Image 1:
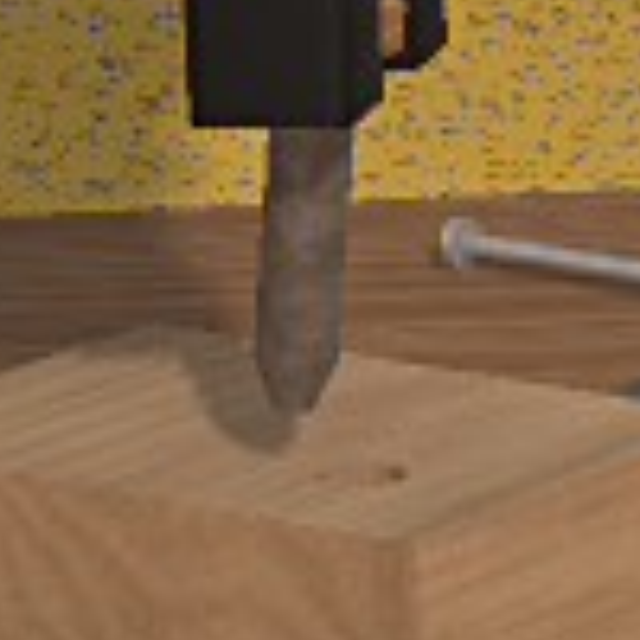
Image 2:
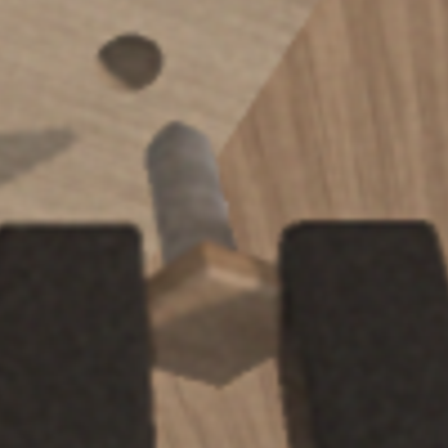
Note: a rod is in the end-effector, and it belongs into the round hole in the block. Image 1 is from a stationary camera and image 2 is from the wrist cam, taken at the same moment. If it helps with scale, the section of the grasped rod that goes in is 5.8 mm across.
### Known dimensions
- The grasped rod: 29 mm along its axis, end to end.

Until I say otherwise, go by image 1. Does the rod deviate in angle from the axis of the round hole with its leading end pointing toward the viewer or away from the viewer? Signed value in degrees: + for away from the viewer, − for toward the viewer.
1.6
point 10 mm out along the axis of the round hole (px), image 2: [137, 127]
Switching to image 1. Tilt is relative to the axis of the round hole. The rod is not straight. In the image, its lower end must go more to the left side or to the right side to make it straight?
right
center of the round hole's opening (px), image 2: [129, 63]
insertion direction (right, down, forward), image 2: [0.01, -0.68, 0.73]
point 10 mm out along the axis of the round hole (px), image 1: [358, 333]
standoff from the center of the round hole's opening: 5.6 mm
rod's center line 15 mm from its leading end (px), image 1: [306, 193]
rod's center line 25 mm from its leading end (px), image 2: [208, 300]
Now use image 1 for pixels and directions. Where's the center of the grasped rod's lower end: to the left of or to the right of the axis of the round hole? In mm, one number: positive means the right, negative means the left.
-4.6
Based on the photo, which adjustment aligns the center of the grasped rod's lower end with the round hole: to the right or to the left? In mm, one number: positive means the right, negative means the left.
4.6
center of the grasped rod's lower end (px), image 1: [292, 407]
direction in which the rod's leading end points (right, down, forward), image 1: [-0.04, 0.96, 0.27]
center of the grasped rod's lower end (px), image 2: [174, 135]
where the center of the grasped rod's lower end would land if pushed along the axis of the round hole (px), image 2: [168, 99]
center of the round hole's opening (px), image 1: [362, 475]
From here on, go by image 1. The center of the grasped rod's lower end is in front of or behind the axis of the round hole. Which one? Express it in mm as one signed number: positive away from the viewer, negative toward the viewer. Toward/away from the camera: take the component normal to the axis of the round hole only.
-2.8
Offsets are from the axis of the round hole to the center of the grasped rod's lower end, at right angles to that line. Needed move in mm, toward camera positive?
-2.8 mm
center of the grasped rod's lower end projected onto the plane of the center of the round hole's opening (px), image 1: [294, 487]
